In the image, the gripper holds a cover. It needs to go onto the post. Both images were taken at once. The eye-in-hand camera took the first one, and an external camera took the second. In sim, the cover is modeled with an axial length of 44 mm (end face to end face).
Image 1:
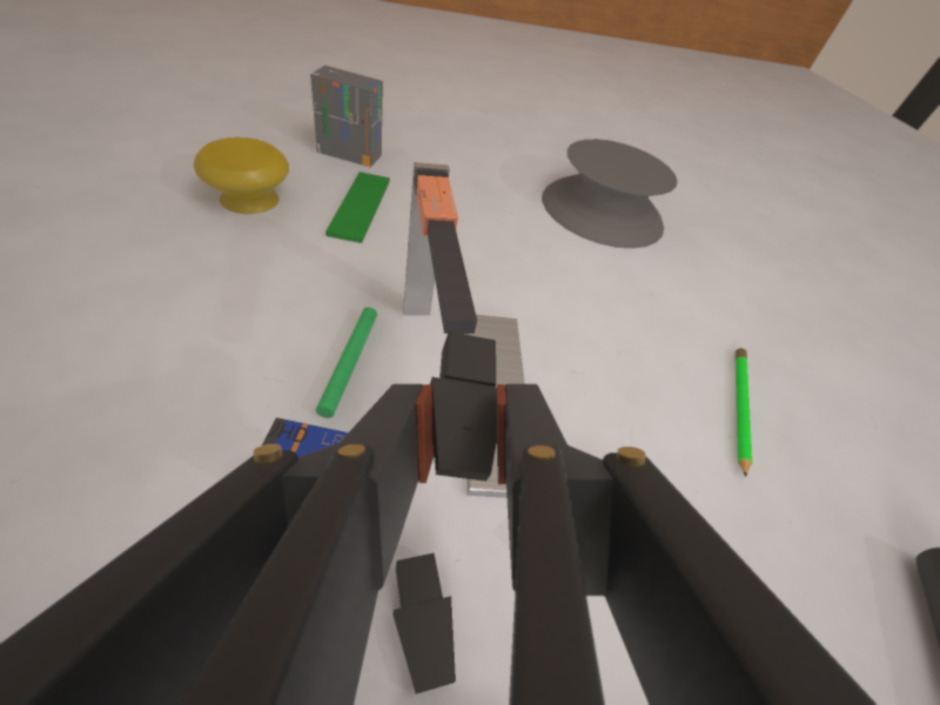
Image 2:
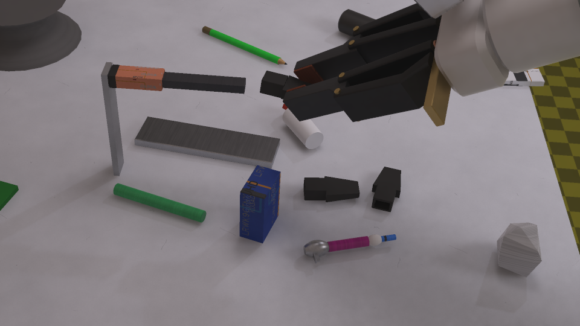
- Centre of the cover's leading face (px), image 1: (468, 345)
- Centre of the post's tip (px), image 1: (460, 327)
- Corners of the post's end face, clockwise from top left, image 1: (446, 320), (477, 320), (474, 333), (443, 333)
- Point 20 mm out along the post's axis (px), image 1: (469, 371)
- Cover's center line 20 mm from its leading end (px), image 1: (466, 398)
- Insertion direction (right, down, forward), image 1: [-0.16, -0.75, 0.64]
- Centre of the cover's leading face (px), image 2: (263, 81)
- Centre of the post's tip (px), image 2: (245, 85)
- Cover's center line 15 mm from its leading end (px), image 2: (282, 86)
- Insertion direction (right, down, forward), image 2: [-1.00, -0.07, 0.01]
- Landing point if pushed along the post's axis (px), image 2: (245, 80)
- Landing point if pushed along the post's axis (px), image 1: (462, 316)
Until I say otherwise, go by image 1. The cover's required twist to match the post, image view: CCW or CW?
CCW
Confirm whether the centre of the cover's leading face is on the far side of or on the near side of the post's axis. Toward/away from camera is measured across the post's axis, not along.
Near side
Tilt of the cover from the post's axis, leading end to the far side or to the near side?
Near side
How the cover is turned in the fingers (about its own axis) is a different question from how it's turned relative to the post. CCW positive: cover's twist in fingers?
-17°
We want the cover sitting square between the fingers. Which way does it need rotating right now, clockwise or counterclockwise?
It needs rotating counterclockwise, by 17°.
